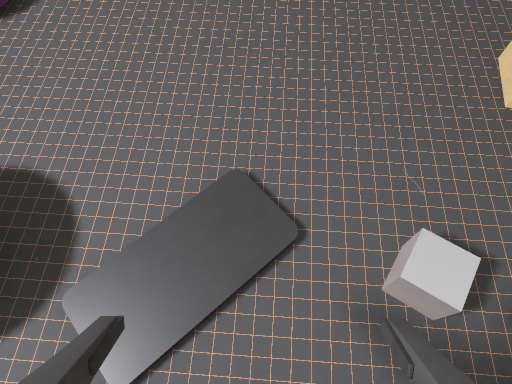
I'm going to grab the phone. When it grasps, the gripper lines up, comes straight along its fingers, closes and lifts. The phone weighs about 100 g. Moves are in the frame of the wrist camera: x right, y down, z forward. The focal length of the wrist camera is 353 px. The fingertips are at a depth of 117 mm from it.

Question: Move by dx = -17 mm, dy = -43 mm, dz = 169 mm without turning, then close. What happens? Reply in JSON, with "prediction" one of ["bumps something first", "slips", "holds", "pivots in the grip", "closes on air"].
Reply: {"prediction": "slips"}
